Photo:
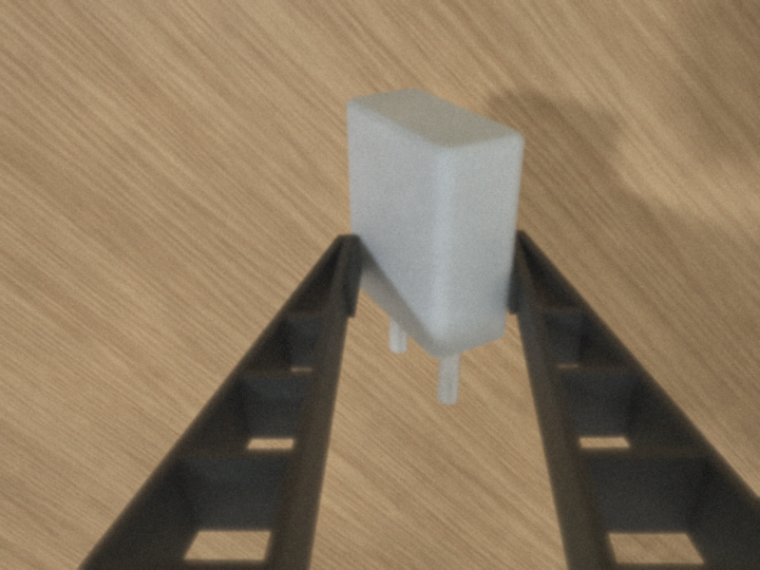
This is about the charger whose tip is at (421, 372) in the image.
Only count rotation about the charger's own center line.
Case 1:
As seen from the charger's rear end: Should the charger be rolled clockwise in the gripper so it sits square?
yes

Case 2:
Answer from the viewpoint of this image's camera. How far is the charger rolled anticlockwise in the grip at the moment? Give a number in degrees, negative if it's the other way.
+31
